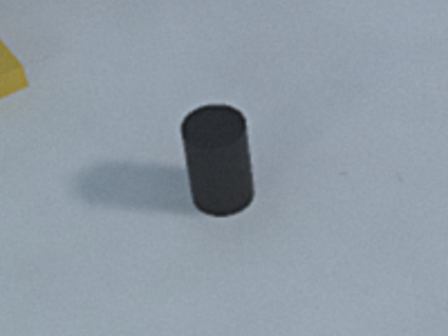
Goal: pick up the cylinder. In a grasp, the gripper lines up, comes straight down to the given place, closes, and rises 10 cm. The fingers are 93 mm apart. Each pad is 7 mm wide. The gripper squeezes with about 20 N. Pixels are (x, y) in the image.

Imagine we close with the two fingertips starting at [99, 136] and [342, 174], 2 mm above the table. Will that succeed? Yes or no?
No
